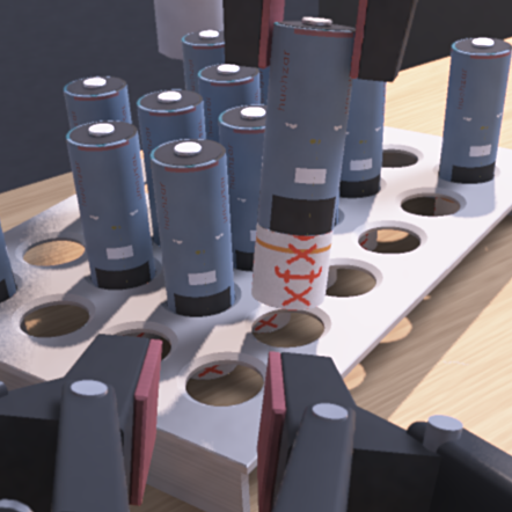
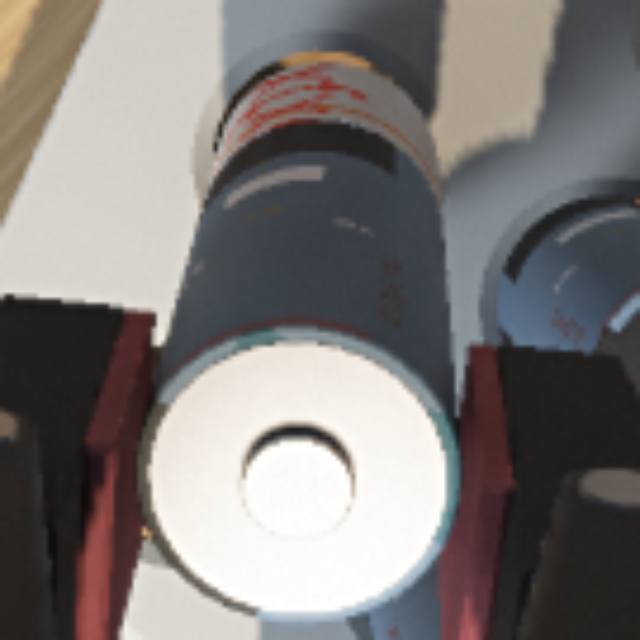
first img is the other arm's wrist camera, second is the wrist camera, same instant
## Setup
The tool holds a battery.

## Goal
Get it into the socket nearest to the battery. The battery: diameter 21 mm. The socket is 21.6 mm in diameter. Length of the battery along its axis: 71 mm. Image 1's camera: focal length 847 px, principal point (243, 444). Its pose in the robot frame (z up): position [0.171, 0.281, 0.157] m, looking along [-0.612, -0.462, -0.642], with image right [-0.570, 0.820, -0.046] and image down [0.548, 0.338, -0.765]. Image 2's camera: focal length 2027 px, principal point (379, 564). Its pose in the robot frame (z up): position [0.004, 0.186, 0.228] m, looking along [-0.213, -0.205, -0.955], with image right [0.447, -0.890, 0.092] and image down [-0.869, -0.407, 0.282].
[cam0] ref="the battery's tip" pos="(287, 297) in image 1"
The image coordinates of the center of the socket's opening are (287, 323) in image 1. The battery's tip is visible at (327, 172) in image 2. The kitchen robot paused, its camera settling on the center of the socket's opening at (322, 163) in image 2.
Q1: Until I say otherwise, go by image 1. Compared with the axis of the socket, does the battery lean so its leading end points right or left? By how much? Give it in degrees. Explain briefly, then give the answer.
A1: Leading end at (287, 297)
50 mm back along its center line: (307, 112)
If it were straight, that would be at (285, 120)
The difference has a component of 22.6 px right
At about 3.98 px/mm, that's 22.6 / 3.98 = 5.7 mm
Its rear end leans asin(5.7 / 50) = 7° that way, so its leading end points left
Final answer: 7 degrees left

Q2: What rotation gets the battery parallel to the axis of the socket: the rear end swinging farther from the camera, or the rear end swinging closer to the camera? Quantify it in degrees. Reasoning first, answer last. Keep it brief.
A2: If it were straight, the battery would be seen about 60° from end-on
It's seen about 70° from end-on
Its rear end leans 70 - 60 = 10° farther from the camera, so its leading end points closer to the camera
Final answer: 10 degrees closer

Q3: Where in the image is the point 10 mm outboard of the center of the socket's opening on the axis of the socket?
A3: (287, 293)

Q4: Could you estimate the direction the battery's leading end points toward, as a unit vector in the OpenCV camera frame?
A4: [-0.07, 0.86, 0.50]

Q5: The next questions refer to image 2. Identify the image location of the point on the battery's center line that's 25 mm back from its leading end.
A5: (319, 256)

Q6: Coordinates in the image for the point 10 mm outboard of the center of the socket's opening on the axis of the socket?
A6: (329, 173)

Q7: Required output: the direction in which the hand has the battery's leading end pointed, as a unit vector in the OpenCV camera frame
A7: [0.00, -0.45, 0.89]

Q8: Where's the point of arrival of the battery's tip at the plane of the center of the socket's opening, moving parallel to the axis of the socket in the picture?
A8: (321, 163)

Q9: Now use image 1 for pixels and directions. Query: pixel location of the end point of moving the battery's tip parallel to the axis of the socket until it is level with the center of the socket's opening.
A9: (288, 323)
